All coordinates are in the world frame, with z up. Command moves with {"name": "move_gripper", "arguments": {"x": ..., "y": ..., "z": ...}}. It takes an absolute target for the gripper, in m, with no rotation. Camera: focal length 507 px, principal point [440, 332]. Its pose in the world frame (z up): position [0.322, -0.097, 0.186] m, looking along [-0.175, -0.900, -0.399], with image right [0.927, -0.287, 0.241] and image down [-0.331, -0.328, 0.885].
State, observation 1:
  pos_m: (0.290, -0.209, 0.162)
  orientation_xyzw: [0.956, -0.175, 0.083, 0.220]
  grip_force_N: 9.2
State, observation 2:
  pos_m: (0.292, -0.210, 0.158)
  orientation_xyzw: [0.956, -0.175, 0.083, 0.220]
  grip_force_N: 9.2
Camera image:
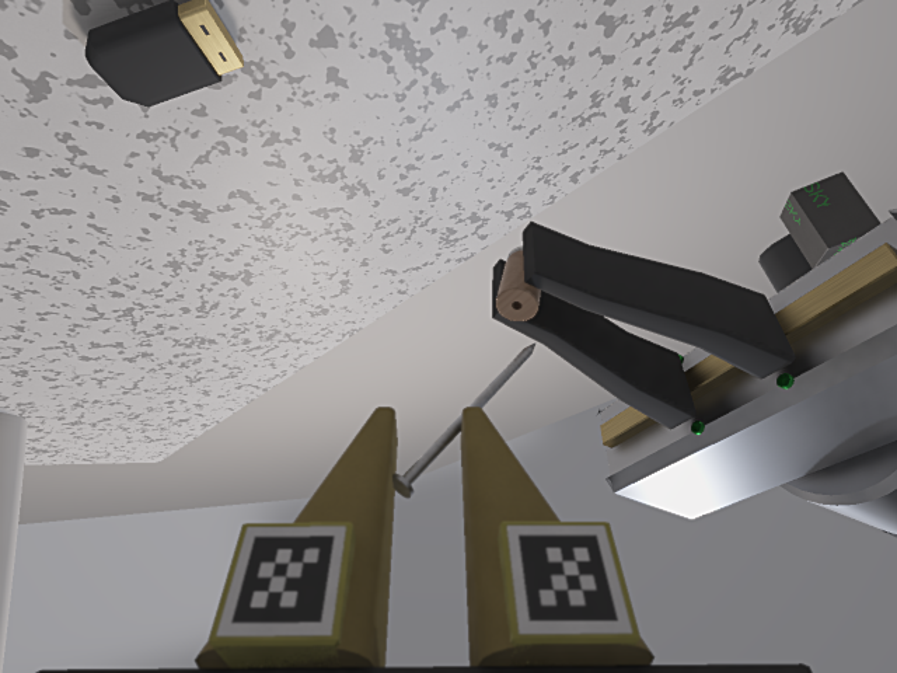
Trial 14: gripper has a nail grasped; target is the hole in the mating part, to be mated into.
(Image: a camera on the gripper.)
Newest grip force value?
9.2 N

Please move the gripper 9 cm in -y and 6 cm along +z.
{"name": "move_gripper", "arguments": {"x": 0.292, "y": -0.300, "z": 0.218}}

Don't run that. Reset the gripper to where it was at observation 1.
{"name": "move_gripper", "arguments": {"x": 0.290, "y": -0.209, "z": 0.162}}

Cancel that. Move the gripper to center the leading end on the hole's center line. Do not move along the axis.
{"name": "move_gripper", "arguments": {"x": 0.287, "y": -0.206, "z": 0.153}}
